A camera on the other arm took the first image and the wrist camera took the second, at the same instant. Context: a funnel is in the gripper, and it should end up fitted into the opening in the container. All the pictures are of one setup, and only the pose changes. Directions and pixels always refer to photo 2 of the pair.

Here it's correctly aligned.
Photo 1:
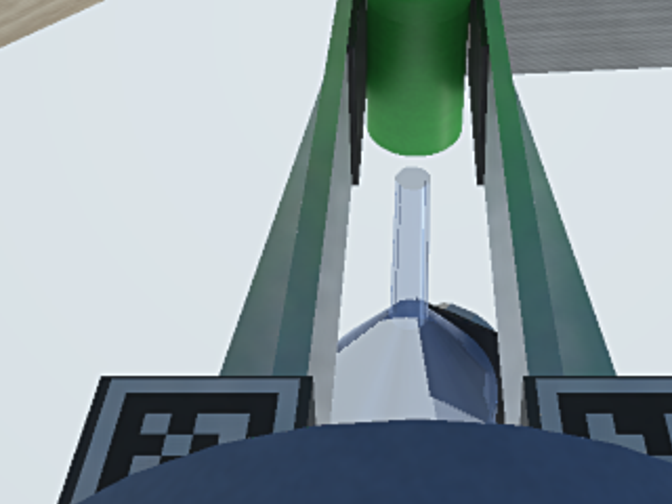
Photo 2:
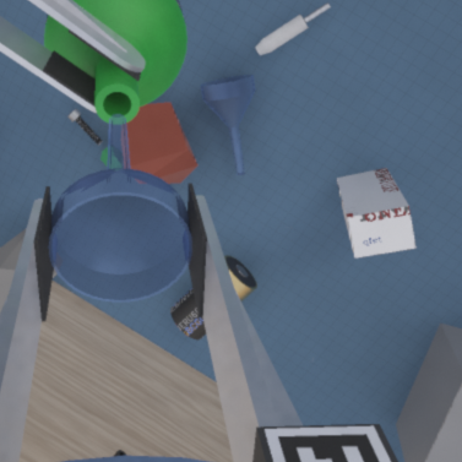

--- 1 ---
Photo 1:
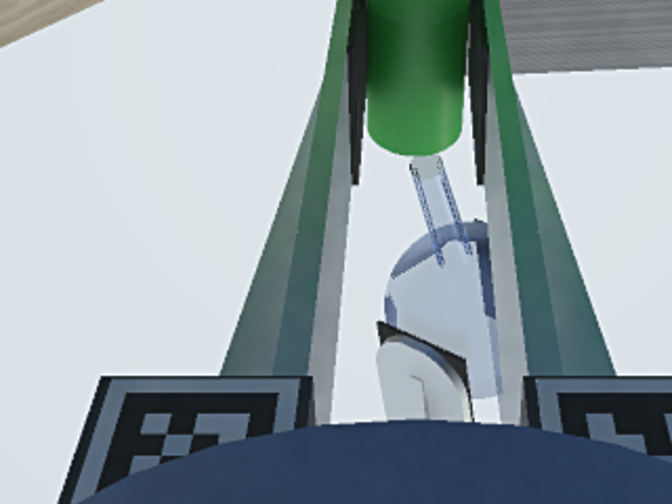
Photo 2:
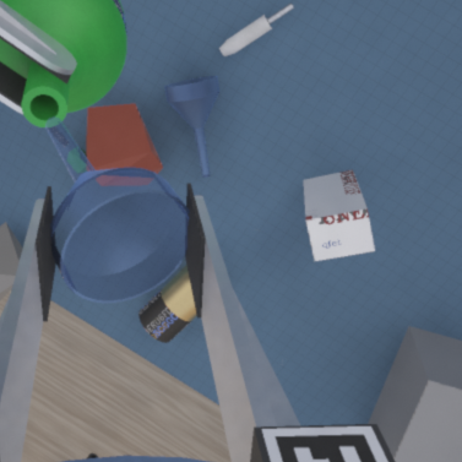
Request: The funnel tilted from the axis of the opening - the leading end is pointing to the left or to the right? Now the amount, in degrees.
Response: left, 20°
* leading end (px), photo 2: x=53, y=124

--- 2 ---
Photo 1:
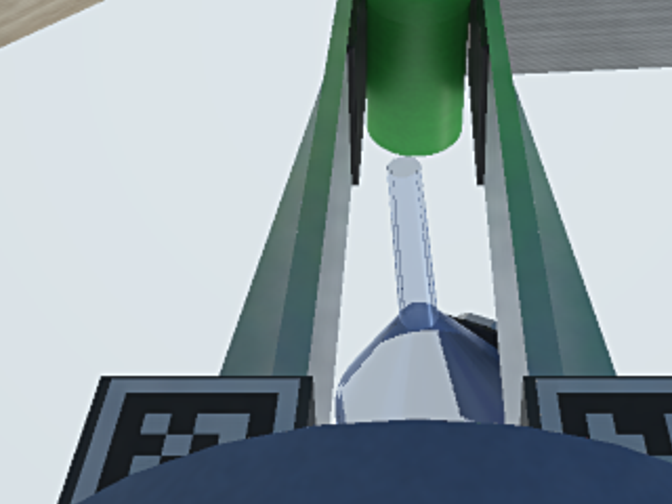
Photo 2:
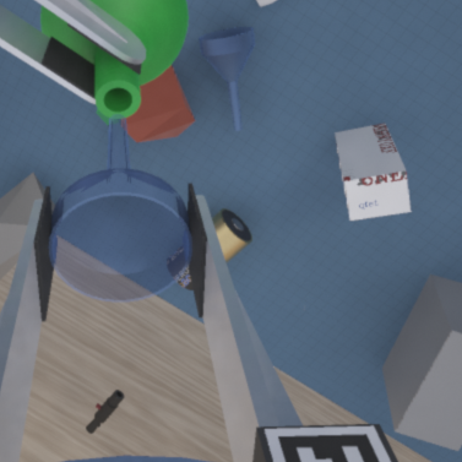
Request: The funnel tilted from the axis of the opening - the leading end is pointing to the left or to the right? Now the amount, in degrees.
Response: 0°
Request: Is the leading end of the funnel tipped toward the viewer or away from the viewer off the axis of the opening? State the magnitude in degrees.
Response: away, 7°
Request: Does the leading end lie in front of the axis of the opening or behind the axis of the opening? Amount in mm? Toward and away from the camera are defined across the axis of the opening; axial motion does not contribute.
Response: behind, 2 mm
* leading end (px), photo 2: x=117, y=121
